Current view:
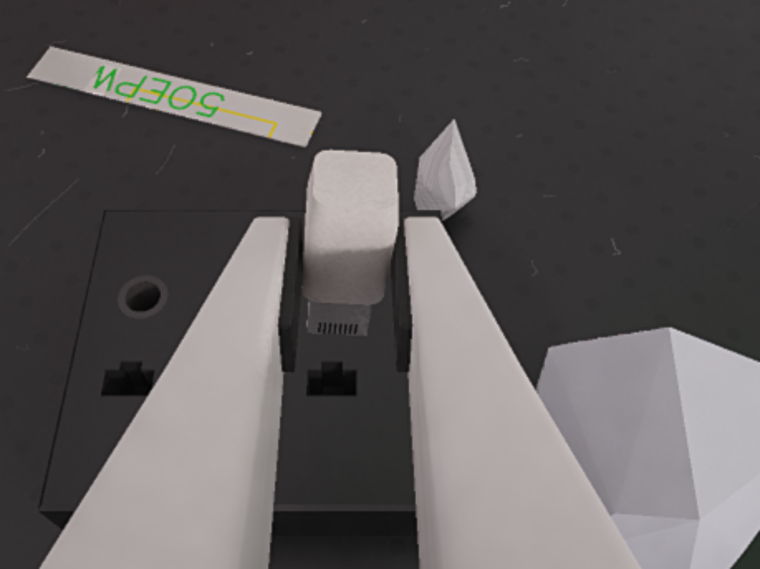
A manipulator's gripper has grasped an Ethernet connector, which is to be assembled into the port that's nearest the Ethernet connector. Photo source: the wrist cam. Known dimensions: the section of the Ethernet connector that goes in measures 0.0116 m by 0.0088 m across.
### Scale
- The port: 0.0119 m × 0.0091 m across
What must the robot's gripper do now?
Swing the Ethernet connector's top 6° left and 6° to the near side, pivoting on its lower end. Shift the Ethernet connector 1.8 mm left and 3.0 mm to the far side. Then slide it straight in.
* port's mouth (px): (331, 382)
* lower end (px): (336, 320)
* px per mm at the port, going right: 4.2
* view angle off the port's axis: 24°
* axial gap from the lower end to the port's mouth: 36.9 mm
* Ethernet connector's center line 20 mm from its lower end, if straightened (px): (334, 267)
